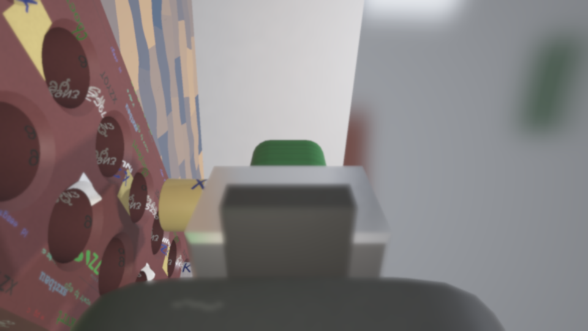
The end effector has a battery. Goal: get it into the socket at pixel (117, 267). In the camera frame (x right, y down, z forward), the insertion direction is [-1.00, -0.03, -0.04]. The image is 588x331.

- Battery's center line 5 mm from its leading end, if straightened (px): (181,205)
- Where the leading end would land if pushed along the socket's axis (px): (131,203)
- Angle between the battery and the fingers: 91°
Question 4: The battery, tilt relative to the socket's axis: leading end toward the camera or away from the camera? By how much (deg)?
0°
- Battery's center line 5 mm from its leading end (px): (181,204)
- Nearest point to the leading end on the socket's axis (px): (156,268)
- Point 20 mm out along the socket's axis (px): (181,269)
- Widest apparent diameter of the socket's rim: 63 px
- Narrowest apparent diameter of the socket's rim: 27 px
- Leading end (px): (167,204)
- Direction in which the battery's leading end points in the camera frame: [-1.00, -0.02, -0.04]
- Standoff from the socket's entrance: 12.3 mm
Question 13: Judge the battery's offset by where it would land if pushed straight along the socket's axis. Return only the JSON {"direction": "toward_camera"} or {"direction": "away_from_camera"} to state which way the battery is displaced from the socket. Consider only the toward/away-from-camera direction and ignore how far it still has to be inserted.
{"direction": "away_from_camera"}
